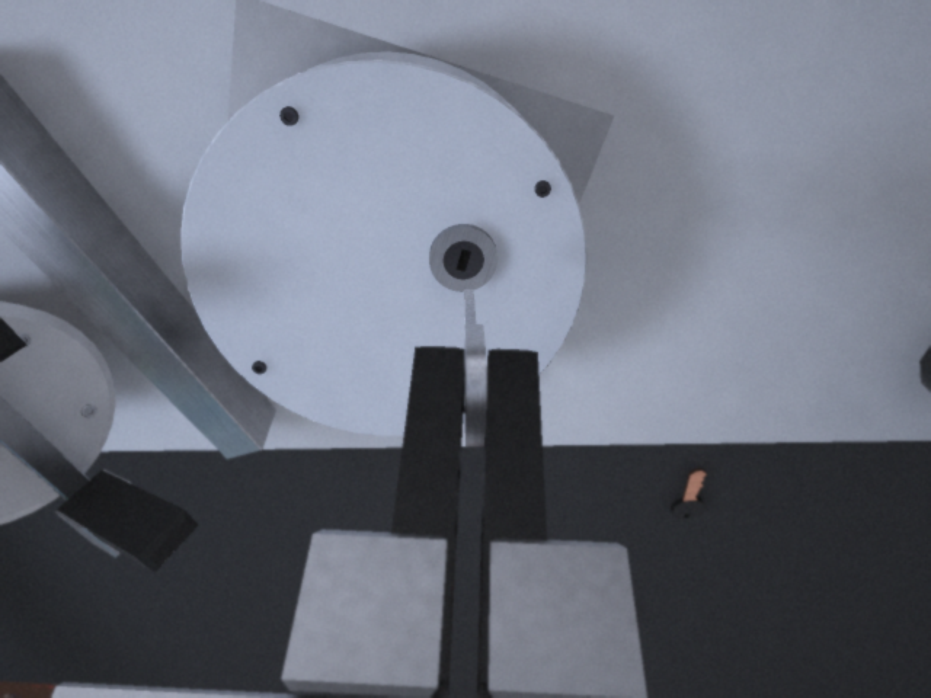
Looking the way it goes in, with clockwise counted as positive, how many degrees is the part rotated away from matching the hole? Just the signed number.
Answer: -16.1

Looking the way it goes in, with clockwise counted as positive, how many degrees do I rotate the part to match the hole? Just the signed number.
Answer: +16.1

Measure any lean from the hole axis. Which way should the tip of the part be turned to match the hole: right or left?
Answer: Left

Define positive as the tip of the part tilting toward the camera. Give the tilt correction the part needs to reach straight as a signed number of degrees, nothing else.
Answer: 1.8

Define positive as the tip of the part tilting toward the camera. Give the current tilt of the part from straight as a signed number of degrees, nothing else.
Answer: -1.8

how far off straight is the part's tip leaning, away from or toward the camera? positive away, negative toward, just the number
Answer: +1.8°
